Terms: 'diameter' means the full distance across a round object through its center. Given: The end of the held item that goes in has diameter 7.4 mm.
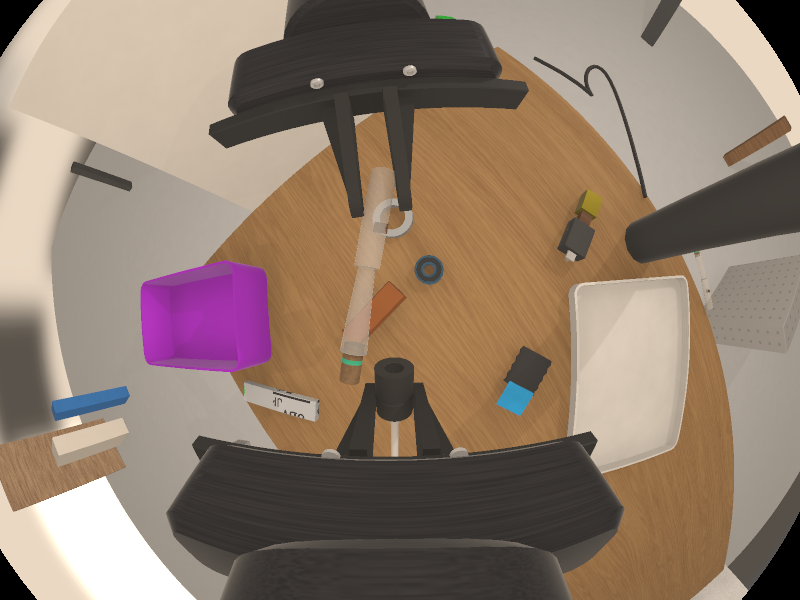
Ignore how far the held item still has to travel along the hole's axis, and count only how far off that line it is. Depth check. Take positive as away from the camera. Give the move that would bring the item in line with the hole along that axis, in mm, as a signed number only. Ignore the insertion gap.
+10
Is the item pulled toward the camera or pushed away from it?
pulled
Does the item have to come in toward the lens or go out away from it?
out
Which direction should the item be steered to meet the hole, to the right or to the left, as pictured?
It should be steered to the right.
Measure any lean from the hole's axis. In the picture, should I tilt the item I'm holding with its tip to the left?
No
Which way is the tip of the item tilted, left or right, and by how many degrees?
Left, 12 degrees
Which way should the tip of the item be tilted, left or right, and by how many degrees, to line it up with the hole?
Right, 12 degrees
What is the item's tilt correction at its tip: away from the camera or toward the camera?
The tip needs 16° away from the camera.
